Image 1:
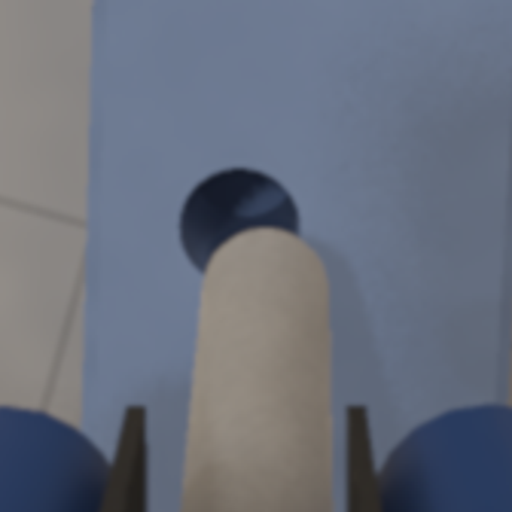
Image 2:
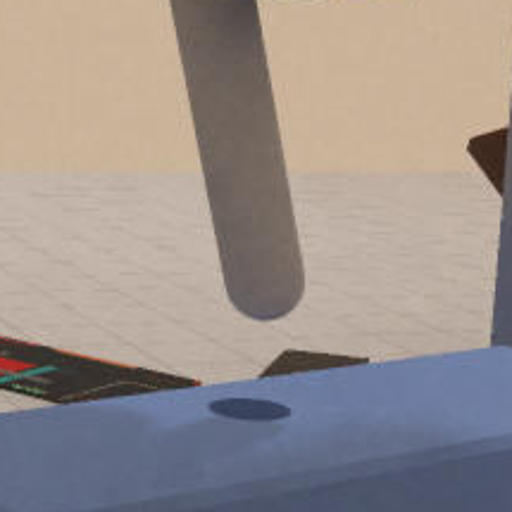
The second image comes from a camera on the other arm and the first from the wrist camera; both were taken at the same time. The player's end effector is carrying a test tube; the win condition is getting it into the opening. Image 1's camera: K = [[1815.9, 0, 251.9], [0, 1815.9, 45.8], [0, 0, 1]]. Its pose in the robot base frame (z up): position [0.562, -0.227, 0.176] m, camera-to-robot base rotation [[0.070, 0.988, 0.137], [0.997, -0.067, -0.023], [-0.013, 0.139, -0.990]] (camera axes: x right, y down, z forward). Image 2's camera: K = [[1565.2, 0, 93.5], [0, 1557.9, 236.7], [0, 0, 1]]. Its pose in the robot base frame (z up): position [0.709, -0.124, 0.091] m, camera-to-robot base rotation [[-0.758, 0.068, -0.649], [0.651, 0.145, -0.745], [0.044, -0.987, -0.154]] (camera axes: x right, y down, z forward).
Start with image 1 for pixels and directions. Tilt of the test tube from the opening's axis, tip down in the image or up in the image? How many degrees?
up, 17°
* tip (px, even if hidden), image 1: (266, 259)
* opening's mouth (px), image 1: (239, 227)
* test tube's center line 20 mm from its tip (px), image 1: (259, 448)
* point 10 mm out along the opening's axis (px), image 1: (236, 263)
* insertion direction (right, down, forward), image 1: [0.01, -0.14, 0.99]
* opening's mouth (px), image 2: (249, 409)
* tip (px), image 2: (271, 316)
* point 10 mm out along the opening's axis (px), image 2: (255, 315)
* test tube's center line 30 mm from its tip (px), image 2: (219, 34)
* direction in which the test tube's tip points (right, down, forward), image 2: [0.20, 0.93, 0.31]
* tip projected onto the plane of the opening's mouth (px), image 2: (265, 413)
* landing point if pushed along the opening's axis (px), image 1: (267, 223)
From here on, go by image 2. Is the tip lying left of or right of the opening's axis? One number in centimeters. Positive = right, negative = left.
+0.16
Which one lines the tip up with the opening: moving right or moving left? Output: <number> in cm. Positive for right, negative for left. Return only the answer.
-0.16
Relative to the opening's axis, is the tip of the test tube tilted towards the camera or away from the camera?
away
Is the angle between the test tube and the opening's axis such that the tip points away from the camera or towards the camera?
away
